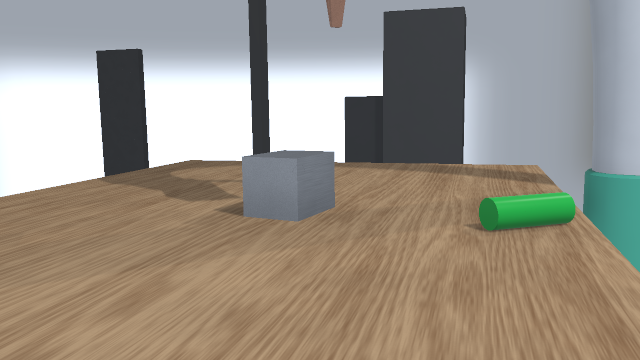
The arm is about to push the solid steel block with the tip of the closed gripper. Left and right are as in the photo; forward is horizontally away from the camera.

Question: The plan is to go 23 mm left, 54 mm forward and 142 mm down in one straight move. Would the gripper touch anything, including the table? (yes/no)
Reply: yes
